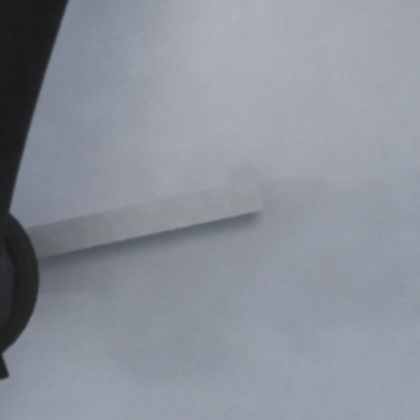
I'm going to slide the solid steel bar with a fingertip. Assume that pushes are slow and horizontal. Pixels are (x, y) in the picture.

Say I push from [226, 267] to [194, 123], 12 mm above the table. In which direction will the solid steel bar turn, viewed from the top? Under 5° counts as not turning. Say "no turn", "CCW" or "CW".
CCW
